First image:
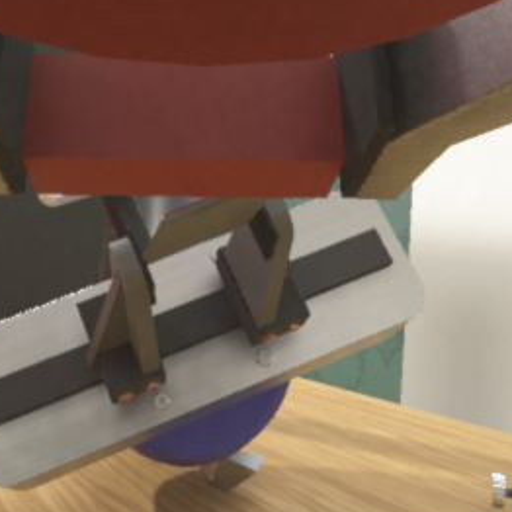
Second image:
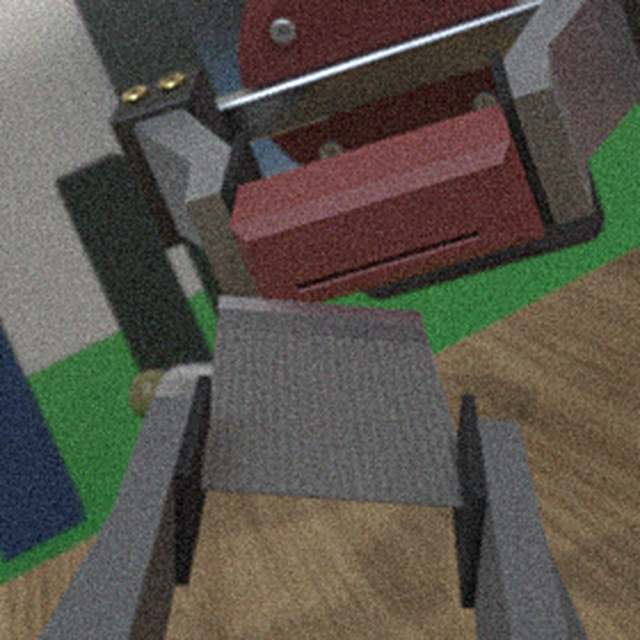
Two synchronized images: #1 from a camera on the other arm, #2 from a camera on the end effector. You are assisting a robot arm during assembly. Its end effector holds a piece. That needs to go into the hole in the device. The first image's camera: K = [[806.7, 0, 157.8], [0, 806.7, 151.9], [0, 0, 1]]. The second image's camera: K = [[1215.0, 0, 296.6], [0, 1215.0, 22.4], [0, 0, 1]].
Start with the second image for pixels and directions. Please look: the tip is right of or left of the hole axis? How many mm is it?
9 mm left
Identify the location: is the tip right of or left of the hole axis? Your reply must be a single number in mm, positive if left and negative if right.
9
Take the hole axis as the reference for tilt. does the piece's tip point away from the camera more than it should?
yes
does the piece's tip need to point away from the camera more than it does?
no
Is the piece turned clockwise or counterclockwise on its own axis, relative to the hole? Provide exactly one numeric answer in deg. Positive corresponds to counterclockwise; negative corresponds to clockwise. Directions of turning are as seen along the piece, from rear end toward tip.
-26
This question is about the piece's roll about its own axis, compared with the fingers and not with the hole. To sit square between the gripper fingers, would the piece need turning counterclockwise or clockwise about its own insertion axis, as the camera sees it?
Counterclockwise
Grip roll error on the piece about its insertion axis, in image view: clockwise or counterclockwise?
clockwise
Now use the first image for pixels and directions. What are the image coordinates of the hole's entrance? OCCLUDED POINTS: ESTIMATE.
x=188, y=174
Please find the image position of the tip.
x=236, y=185
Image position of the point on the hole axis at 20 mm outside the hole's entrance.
x=186, y=218
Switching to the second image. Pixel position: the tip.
x=320, y=304
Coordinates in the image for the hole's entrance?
x=386, y=262
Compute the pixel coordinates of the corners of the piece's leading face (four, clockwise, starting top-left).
x=225, y=295, x=414, y=310, x=414, y=313, x=225, y=298
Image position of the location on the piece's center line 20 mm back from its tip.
x=326, y=372
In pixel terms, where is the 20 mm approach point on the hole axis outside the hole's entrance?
x=387, y=337
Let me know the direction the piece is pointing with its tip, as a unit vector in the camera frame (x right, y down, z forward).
[-0.02, -0.19, 0.98]
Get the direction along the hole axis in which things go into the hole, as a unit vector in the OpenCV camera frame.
[0.06, -0.31, 0.95]
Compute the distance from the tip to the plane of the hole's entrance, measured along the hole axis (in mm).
13
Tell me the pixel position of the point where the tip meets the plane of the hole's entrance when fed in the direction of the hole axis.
x=324, y=258
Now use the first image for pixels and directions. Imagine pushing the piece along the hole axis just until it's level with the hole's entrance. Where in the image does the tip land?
x=243, y=154
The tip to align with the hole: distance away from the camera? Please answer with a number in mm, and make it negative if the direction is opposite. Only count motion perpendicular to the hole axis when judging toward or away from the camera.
-5
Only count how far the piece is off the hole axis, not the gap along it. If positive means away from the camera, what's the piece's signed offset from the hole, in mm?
+5 mm
